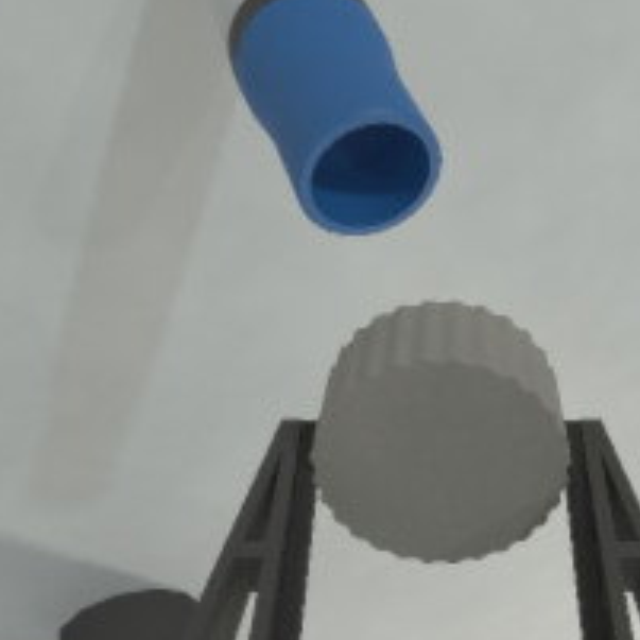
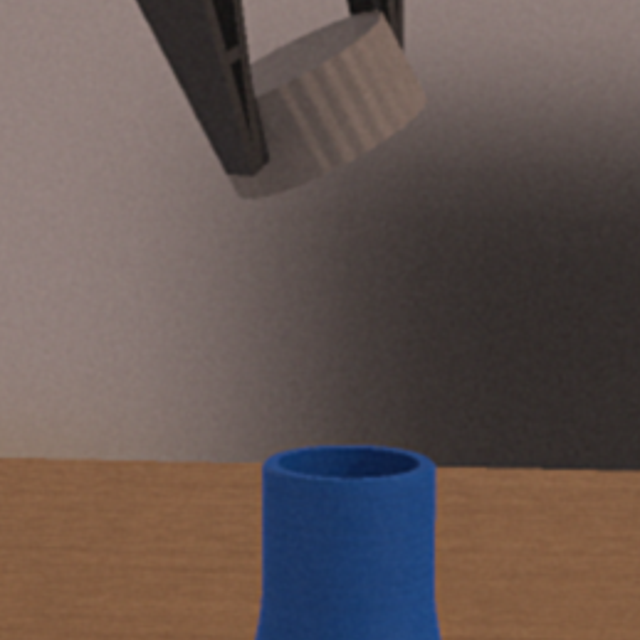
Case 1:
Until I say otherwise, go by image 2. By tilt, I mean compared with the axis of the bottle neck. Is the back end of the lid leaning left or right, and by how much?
Left, 28°

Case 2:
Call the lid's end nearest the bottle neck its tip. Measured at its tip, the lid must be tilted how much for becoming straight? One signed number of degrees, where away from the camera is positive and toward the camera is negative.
-7°

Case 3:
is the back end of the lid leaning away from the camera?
no

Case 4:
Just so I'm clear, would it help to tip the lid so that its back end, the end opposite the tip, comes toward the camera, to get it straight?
No

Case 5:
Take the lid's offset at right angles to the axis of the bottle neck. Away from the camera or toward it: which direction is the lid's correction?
Away from the camera.

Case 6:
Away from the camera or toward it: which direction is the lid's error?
Toward the camera.

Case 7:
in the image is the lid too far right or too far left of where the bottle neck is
too far left

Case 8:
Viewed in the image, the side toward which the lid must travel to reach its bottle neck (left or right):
Right

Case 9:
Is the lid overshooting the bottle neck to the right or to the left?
left
